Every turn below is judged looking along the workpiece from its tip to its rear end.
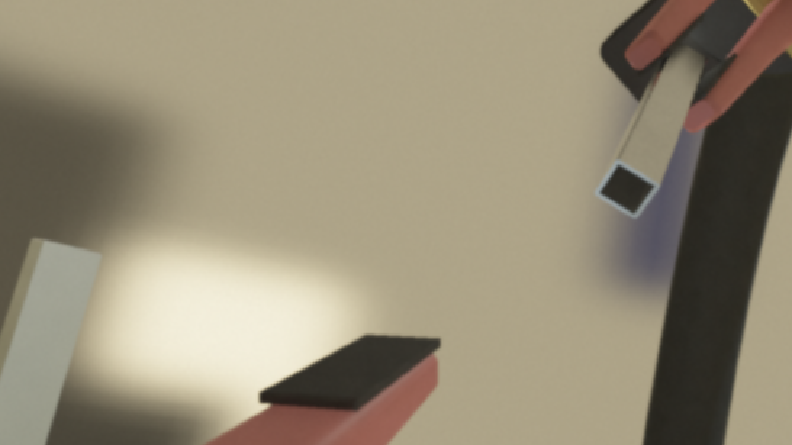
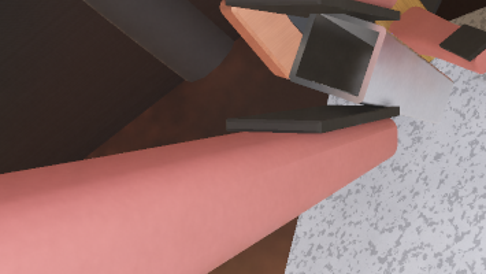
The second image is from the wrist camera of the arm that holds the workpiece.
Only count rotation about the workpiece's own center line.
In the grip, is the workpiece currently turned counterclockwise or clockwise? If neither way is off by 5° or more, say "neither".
counterclockwise
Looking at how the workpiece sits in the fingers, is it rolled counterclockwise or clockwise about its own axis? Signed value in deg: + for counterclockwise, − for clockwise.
+17.3
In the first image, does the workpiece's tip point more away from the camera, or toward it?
toward
